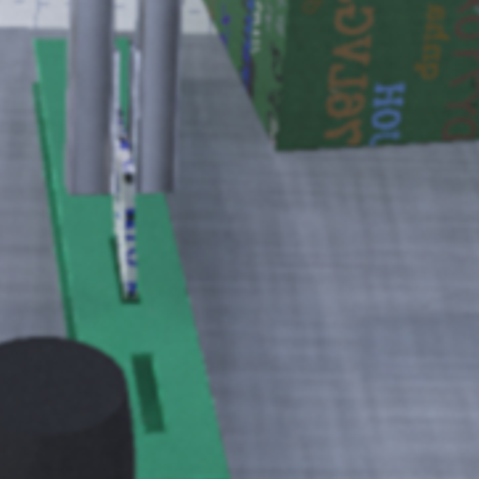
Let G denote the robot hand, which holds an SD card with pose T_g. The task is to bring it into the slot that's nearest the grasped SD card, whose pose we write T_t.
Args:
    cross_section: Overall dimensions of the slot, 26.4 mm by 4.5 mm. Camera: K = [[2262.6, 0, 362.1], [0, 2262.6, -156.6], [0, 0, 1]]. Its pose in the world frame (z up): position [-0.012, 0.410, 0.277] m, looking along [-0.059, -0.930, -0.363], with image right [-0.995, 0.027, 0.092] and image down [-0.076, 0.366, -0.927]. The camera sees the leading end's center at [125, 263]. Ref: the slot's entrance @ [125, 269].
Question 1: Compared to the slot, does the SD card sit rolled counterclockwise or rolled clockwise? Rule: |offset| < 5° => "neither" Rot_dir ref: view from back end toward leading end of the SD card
neither
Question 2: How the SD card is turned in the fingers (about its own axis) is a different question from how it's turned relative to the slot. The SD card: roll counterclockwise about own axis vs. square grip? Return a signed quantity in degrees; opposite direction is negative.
0
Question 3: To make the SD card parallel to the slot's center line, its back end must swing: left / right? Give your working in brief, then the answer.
Leading end at [125, 263]
30 mm back along its center line: [122, 144]
If it were straight, that would be at [133, 137]
The difference has a component of 10.8 px left
At about 4.91 px/mm, that's 10.8 / 4.91 = 2.2 mm
Its back end leans asin(2.2 / 30) = 4° that way, so its leading end points right
=> right
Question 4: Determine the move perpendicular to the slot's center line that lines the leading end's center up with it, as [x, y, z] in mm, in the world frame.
[0.3, -10.6, 0.0]
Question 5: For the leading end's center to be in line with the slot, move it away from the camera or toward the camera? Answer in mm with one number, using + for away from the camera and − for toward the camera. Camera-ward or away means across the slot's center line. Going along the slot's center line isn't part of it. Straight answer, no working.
+10.6
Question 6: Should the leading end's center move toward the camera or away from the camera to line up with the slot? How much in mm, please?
10.6 mm away
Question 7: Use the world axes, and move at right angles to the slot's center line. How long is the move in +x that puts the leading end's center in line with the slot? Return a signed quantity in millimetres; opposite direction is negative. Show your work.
Move right ≈ 0.1 mm, along [-1.00, -0.04, 0.00]
Move away from the camera ≈ 10.6 mm, along [0.04, -1.00, 0.00]
x: 0.1 × -1.0 + 10.6 × 0.04 = 0.3 mm
=> +0.3
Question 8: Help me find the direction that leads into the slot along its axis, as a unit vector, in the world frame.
[0.00, 0.00, -1.00]
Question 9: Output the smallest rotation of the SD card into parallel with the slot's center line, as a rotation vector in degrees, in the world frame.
[6, -4, 0]
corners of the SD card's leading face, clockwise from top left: [115, 229], [124, 228], [136, 298], [126, 299]
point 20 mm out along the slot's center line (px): [130, 189]
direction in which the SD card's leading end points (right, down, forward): [-0.02, 0.89, 0.46]
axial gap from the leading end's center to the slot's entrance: 8.4 mm
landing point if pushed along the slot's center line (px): [123, 297]
